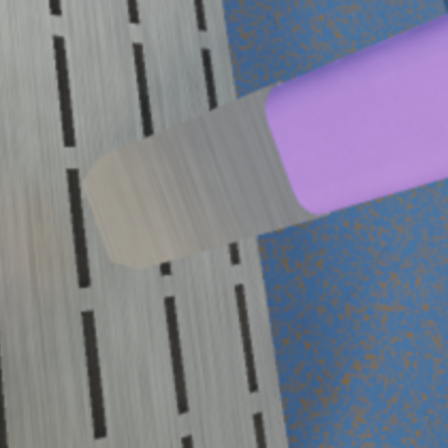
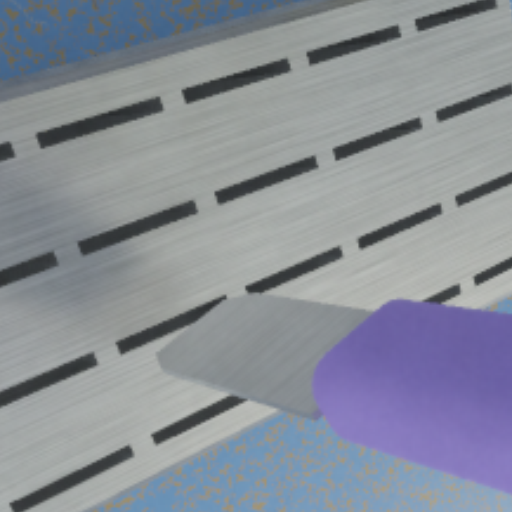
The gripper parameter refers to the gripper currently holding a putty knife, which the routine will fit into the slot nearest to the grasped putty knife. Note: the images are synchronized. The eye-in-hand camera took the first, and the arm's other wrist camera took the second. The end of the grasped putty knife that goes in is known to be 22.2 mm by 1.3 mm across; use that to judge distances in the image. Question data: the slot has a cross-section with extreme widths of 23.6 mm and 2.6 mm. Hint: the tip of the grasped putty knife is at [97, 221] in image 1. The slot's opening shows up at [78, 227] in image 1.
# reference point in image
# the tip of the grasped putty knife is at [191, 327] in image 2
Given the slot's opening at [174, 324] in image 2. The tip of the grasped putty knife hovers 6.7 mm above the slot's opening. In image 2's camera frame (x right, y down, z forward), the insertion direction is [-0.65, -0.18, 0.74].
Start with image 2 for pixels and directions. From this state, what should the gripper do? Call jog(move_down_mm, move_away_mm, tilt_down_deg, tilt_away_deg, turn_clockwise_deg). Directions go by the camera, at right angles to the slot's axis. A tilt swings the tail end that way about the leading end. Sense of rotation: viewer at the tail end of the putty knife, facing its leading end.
jog(0.0, 0.0, 0, 1, 14)
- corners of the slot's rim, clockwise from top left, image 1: [66, 168], [78, 168], [91, 286], [78, 288]
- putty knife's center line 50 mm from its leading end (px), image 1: [272, 159]
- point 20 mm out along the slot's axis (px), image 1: [137, 208]
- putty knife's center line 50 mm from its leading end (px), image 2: [342, 362]
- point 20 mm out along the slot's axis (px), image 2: [227, 336]
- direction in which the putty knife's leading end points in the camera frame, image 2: [-0.63, -0.18, 0.75]
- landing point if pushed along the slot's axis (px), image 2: [174, 323]
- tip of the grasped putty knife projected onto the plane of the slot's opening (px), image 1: [78, 227]

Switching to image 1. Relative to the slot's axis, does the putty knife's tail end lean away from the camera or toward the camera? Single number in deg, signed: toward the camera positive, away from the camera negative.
-1
